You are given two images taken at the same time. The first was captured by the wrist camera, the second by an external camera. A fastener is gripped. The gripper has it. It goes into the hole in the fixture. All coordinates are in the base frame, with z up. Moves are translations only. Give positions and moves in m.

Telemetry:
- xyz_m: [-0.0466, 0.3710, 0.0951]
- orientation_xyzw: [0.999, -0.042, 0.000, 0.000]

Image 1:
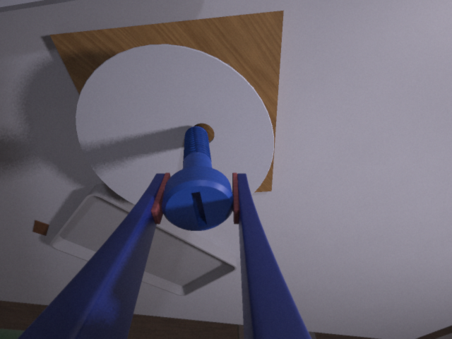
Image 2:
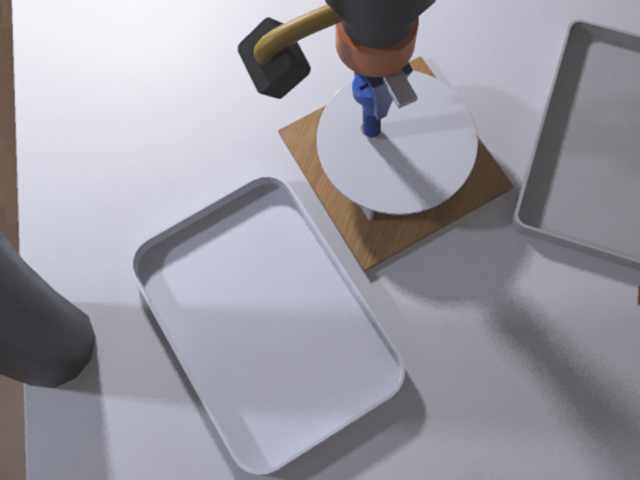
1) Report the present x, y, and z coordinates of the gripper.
[-0.0466, 0.3710, 0.0951]

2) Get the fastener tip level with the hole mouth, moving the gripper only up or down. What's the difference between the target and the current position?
[0.0000, 0.0000, -0.0033]

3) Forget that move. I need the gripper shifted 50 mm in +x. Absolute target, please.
[0.0034, 0.3710, 0.0951]
